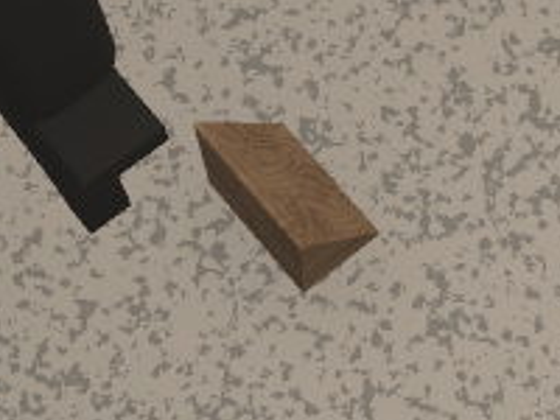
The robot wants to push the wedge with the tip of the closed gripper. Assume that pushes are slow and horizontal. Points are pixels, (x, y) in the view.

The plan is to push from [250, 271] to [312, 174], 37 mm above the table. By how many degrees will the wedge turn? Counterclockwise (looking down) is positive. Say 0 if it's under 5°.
41
